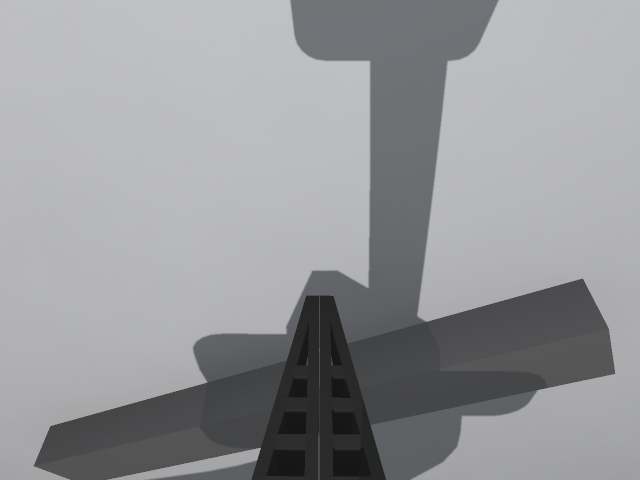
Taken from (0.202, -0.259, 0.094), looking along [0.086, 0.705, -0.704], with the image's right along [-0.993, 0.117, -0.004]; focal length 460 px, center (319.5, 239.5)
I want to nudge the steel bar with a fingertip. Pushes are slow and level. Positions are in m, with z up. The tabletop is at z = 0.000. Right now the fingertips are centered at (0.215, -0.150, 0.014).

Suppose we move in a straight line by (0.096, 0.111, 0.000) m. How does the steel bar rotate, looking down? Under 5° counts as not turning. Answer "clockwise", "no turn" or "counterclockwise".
counterclockwise
